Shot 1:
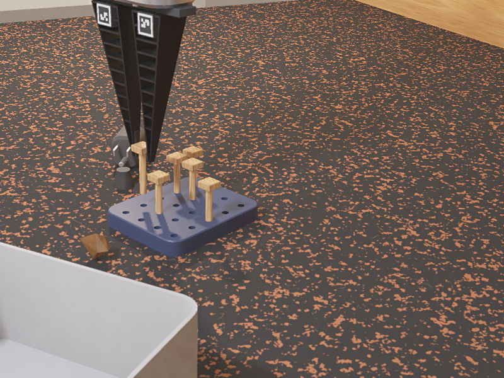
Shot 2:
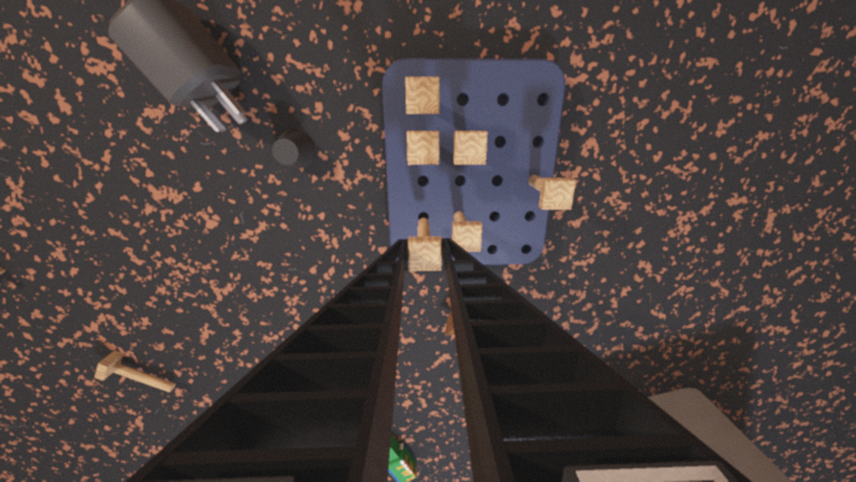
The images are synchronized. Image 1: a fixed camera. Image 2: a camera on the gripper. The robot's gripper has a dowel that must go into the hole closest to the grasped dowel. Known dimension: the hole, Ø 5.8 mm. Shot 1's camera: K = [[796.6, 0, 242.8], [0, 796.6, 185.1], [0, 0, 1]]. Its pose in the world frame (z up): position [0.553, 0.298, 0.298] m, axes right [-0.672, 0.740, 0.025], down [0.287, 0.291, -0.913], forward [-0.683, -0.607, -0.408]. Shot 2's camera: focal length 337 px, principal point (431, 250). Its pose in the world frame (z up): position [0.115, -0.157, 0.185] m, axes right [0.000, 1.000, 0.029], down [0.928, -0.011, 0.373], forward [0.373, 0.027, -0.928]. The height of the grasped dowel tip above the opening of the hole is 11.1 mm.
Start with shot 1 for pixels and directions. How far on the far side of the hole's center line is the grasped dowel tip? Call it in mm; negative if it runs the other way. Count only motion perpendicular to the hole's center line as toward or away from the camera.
-0.1
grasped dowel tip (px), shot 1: (143, 193)
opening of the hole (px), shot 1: (143, 205)
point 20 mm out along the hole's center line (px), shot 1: (143, 183)
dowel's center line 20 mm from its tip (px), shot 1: (142, 170)
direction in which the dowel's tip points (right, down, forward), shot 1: [-0.03, 0.91, 0.41]
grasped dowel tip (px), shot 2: (423, 223)
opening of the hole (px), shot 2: (423, 217)
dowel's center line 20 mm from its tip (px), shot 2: (424, 236)
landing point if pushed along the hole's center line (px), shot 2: (423, 217)
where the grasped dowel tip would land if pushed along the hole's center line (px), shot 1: (143, 205)
